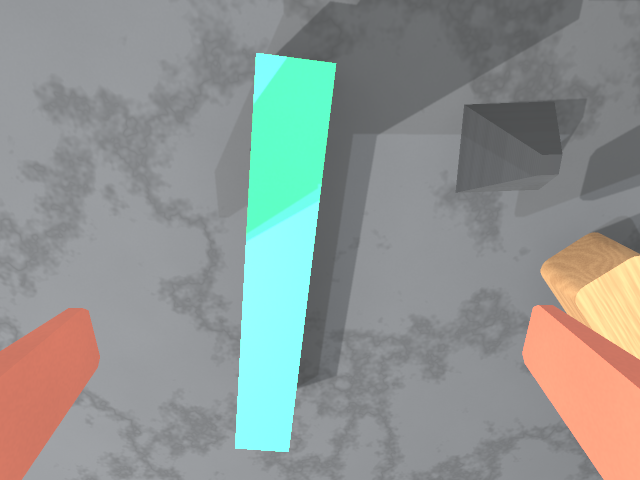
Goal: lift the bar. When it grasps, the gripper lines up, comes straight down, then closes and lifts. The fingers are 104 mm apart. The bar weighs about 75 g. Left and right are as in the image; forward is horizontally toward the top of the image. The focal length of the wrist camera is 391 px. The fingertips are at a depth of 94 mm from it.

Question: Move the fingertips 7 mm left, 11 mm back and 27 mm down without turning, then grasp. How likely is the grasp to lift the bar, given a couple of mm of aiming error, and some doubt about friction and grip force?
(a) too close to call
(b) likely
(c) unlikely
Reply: a

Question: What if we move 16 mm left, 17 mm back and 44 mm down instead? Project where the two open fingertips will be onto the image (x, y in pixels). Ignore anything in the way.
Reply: [123, 301] and [413, 299]
